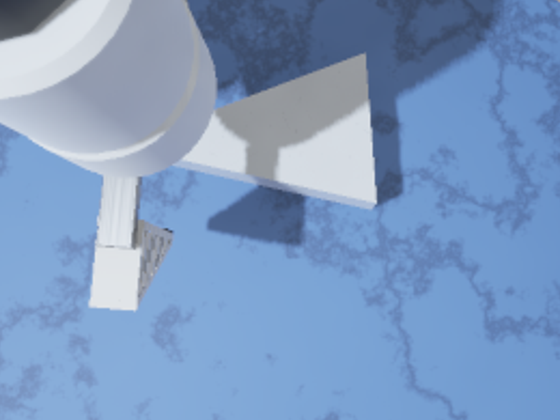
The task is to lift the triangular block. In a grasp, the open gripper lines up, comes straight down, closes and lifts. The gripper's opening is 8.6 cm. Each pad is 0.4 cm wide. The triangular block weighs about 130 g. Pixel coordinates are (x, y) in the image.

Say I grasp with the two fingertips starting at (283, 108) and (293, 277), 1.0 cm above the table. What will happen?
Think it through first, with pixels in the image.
Way in: a finger hits the triangular block at (285, 94).
Answer: A finger hits the triangular block on the way in.
